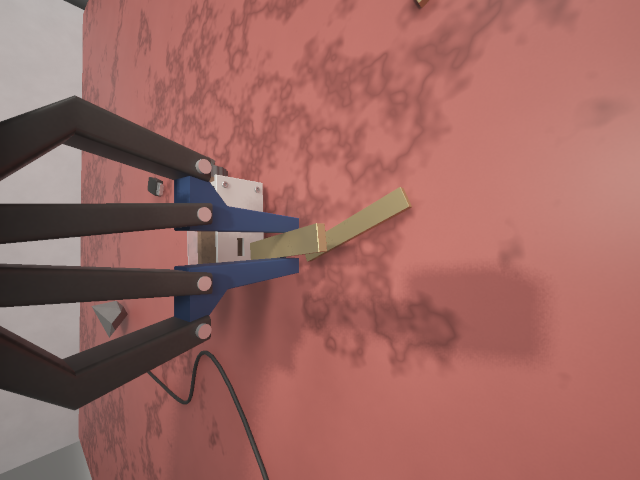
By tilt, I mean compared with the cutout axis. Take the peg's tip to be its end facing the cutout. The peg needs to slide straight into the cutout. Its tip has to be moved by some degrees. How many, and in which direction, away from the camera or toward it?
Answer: 15 degrees, toward the camera.
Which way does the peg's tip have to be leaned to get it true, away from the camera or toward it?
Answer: Toward
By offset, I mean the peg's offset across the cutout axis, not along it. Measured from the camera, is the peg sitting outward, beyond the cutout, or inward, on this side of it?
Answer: Inward
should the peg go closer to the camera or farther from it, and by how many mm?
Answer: farther from the camera, 5 mm
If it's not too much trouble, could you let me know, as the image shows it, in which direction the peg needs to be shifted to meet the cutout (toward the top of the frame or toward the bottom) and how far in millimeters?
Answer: Toward the top of the frame, 3 mm
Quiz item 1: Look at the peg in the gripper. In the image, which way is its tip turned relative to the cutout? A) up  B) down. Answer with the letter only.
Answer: B
